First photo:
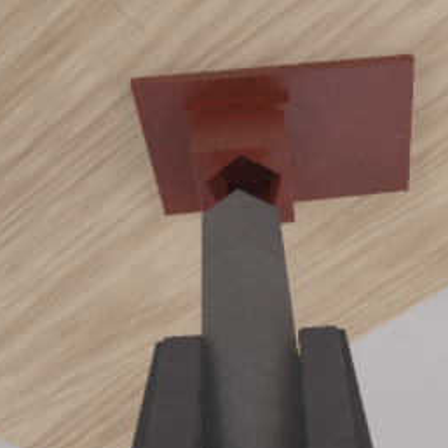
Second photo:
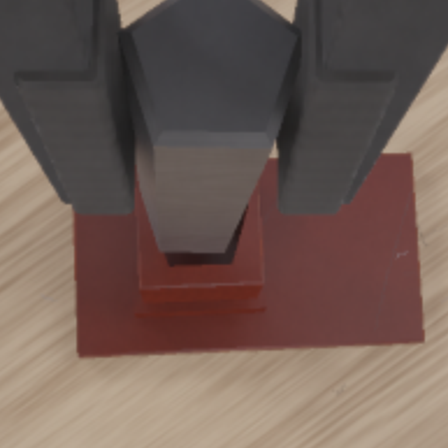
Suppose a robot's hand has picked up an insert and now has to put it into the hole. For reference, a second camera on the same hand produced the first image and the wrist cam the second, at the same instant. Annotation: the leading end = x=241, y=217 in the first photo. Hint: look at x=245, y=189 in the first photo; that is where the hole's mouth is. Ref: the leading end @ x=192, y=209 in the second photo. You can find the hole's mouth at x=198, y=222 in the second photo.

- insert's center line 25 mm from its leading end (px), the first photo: x=246, y=295
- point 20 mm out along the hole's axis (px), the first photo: x=247, y=239
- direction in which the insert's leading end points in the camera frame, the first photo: [-0.16, -0.71, 0.68]
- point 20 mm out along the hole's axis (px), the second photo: x=200, y=190
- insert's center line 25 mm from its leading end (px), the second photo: x=197, y=174
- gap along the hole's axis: 11.0 mm
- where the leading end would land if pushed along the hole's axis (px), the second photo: x=191, y=225
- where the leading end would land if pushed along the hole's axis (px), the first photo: x=240, y=191
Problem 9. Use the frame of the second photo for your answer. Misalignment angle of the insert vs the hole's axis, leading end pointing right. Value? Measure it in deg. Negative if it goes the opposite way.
-1
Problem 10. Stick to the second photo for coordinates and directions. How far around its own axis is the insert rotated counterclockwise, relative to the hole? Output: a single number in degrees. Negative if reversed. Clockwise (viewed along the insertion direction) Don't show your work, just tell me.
-3
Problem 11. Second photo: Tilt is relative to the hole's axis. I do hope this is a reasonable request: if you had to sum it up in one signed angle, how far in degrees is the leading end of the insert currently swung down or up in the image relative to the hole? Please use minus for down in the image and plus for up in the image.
+4°
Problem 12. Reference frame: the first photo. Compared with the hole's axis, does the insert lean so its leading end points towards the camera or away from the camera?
towards
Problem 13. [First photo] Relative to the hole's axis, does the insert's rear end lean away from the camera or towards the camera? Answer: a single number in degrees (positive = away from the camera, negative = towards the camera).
4
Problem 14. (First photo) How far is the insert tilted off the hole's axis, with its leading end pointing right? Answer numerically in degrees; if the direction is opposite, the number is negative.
-2
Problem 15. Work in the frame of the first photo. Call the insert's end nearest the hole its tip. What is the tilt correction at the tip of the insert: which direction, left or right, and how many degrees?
Right, 2°
